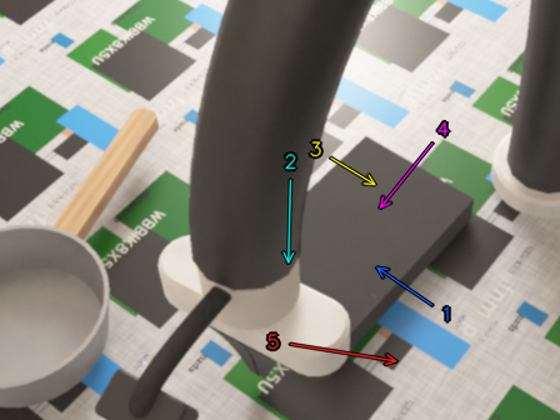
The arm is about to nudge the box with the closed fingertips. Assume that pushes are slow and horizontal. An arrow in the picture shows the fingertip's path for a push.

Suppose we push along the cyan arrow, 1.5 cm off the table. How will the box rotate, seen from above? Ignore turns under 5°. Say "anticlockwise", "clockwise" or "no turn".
anticlockwise
